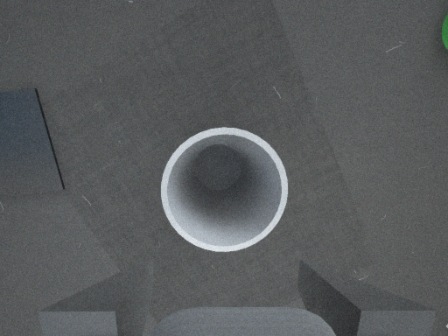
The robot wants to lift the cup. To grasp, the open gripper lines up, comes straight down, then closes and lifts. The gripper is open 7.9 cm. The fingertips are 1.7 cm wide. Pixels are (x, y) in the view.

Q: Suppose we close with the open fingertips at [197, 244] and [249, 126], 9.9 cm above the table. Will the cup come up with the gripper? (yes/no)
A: yes
